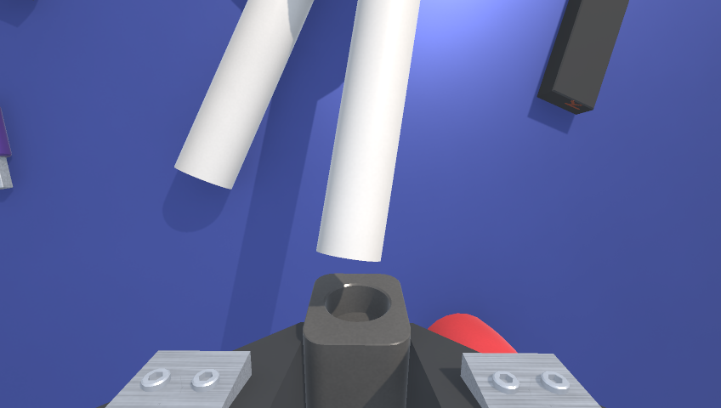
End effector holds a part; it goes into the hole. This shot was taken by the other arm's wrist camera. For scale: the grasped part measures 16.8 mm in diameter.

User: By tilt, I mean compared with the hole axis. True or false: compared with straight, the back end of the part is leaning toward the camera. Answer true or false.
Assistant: false
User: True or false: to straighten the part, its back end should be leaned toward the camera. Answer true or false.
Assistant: true
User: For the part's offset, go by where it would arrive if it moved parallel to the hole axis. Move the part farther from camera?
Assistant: Yes
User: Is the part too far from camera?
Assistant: No
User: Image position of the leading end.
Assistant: [348, 255]
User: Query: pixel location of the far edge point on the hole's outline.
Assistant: [357, 284]
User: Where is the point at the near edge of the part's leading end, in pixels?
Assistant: [349, 259]
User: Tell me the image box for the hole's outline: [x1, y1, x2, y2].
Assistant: [325, 284, 389, 320]
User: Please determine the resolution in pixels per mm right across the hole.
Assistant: 3.5
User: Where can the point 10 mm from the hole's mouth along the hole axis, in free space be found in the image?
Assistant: [357, 268]
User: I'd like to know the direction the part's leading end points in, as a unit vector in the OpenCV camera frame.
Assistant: [-0.16, 0.99, -0.07]
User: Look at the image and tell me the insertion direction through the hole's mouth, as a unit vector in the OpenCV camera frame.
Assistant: [-0.01, 0.96, 0.28]
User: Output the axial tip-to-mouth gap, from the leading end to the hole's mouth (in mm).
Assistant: 15 mm
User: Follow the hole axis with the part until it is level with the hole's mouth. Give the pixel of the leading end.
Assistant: [348, 307]
